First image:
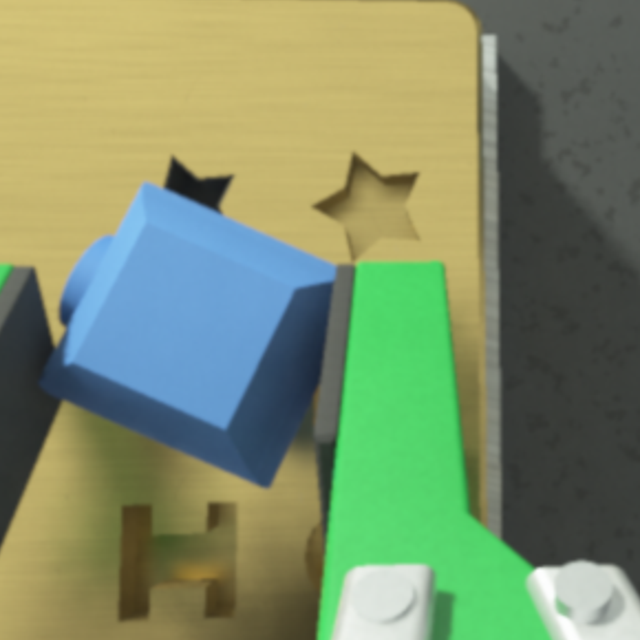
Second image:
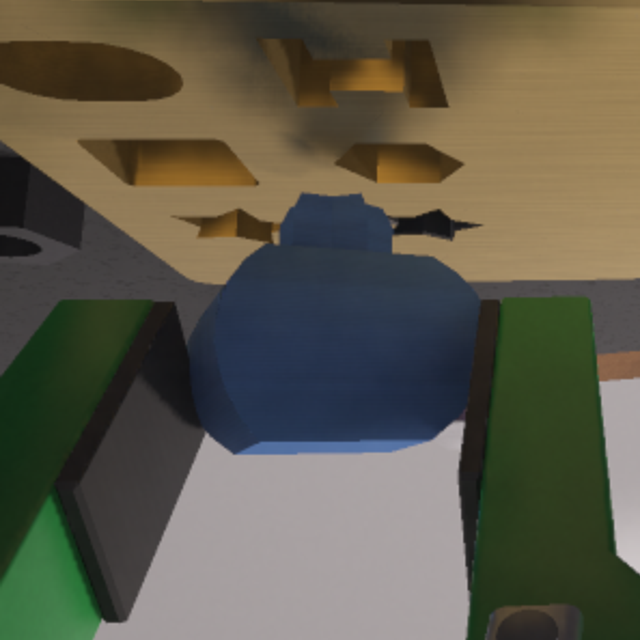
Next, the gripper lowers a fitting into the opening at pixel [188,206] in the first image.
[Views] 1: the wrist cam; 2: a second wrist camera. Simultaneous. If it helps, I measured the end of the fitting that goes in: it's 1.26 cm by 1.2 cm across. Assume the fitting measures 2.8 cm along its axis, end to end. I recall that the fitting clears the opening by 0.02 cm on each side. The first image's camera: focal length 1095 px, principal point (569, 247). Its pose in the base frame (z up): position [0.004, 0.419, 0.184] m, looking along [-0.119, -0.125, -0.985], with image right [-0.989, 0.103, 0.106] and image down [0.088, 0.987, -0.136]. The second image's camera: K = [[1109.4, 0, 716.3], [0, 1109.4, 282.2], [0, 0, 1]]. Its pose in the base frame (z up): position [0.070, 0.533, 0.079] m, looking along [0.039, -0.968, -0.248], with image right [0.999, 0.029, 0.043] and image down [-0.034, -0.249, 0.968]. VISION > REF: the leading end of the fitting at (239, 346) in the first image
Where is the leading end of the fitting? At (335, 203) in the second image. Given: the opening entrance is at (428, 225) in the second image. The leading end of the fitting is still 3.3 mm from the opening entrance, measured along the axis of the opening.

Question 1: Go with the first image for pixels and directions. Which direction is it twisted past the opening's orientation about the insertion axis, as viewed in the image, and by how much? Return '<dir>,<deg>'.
clockwise,25
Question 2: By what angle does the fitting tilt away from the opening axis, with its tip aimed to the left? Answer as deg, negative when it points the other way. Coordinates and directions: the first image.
-1
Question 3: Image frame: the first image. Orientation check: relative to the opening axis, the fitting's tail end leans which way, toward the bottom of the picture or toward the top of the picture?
up
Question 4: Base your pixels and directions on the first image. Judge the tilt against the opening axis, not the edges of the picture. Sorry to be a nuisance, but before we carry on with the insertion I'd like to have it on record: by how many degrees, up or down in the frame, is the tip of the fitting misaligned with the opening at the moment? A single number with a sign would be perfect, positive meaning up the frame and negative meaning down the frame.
-2°
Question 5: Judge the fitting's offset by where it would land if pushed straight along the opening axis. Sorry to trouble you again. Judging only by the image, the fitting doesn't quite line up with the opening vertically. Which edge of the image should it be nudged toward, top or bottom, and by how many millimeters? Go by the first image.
Top, 19.1 mm
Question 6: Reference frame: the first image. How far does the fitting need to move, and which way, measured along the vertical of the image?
19.1 mm toward the top
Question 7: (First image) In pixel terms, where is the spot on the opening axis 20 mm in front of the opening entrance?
(148, 177)
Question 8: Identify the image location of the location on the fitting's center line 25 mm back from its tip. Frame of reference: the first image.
(192, 327)
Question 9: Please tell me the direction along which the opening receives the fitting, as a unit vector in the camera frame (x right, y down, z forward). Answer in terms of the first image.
[-0.11, 0.14, 0.98]
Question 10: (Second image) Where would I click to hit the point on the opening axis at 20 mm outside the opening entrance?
(424, 372)
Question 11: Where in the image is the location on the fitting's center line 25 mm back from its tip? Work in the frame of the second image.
(331, 419)
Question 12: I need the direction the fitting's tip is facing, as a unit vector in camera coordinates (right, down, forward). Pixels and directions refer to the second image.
[-0.06, -0.98, 0.21]
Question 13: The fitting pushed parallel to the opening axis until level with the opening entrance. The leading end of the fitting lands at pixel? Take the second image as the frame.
(336, 176)
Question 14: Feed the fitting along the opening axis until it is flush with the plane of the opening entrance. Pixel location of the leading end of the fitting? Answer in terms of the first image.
(244, 347)
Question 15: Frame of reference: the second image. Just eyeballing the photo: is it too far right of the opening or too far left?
It's too far left.
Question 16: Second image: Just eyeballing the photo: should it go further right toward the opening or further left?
It should go further right.
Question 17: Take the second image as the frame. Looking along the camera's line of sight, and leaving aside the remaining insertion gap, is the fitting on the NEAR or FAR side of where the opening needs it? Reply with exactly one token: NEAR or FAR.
NEAR
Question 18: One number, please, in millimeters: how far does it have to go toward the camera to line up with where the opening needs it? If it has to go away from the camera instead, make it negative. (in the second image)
-17.6 mm
